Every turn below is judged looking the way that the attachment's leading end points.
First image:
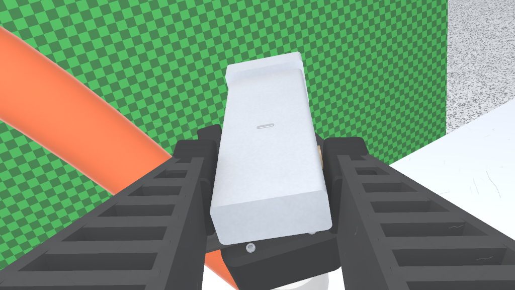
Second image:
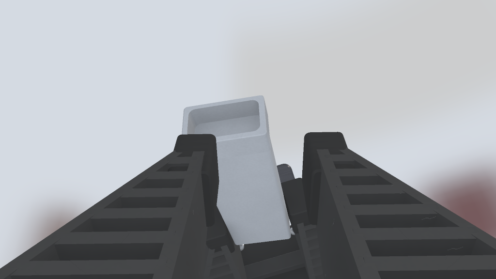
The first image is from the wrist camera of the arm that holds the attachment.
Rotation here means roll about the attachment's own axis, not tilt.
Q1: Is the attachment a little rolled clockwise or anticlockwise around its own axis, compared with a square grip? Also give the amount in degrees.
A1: anticlockwise, 10°
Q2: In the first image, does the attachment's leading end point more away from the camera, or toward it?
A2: away
